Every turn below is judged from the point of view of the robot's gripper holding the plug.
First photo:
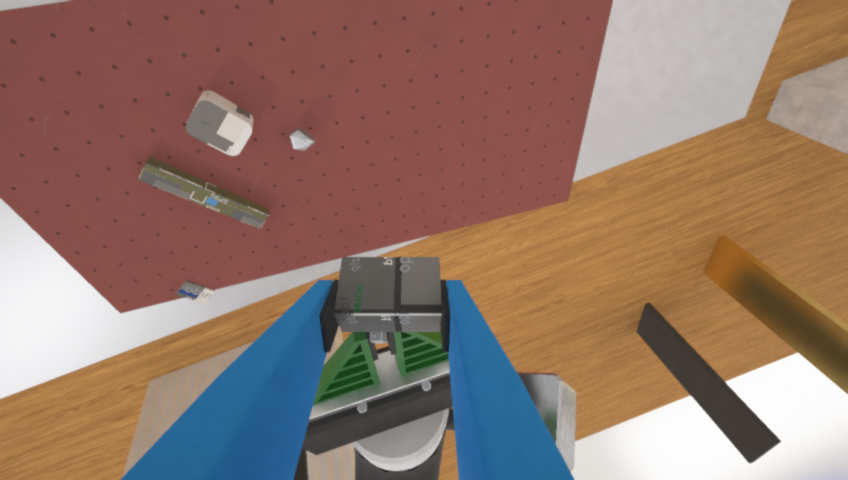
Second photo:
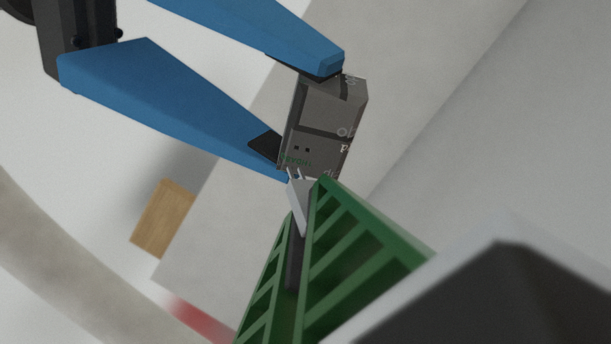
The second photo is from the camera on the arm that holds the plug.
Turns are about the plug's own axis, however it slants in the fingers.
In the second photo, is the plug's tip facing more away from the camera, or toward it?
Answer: Away
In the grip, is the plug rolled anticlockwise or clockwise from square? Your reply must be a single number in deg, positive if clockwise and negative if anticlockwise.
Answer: -13
